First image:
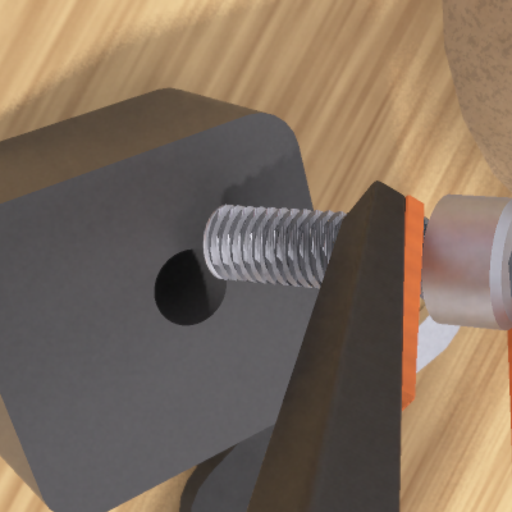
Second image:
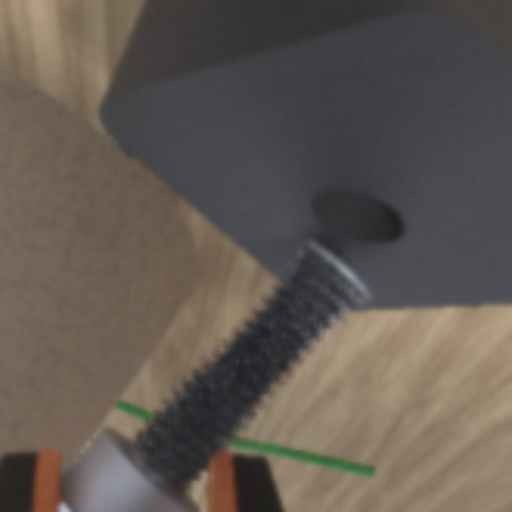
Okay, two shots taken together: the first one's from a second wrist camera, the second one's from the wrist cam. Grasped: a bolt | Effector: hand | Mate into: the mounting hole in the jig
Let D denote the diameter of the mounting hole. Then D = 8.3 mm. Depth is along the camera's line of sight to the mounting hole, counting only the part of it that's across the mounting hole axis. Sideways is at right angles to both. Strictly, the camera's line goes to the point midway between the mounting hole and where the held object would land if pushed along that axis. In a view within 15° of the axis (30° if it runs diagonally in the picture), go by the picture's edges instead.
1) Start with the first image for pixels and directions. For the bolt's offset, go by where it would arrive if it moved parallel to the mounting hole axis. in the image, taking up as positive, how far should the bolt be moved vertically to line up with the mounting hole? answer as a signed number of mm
-6 mm
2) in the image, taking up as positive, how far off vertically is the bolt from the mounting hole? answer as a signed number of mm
+6 mm
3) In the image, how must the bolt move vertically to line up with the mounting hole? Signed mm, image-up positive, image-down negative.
-6 mm
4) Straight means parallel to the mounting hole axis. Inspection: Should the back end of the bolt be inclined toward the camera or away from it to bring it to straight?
The back end should be inclined 24° toward the camera.
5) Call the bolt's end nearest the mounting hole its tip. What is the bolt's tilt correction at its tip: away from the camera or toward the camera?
The tip needs 24° away from the camera.
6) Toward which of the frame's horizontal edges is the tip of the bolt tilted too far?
Toward the bottom edge
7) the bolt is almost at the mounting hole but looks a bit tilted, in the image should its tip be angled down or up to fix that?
its tip should be angled up.
